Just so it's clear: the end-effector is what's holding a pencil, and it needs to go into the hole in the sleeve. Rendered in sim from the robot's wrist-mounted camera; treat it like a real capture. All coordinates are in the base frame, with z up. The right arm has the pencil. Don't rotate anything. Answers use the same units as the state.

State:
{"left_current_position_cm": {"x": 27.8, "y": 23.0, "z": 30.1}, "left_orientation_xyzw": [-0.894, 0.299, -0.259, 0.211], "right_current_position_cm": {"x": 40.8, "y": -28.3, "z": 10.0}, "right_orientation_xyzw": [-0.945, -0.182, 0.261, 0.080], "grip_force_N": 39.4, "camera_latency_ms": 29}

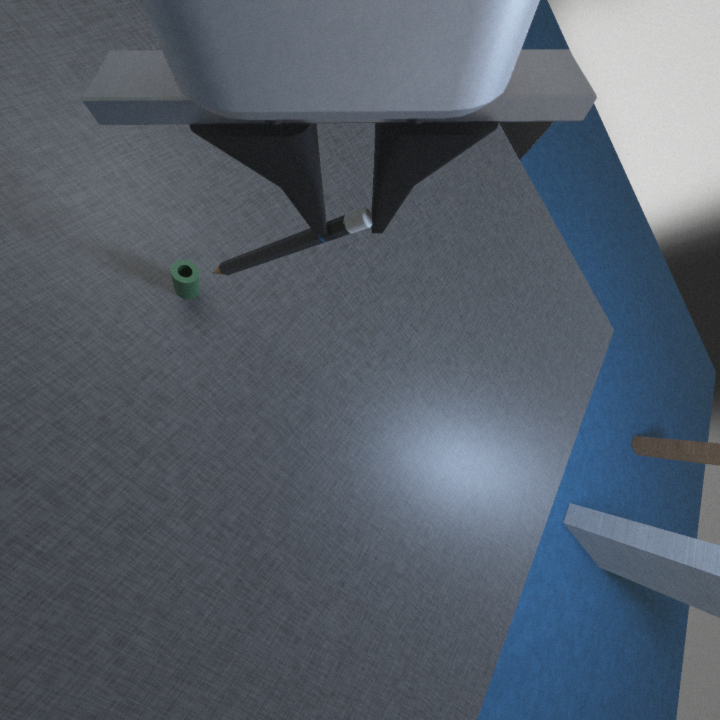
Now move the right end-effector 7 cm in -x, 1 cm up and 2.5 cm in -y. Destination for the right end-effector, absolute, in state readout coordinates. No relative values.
{"x": 33.8, "y": -30.8, "z": 11.0}
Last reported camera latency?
29 ms
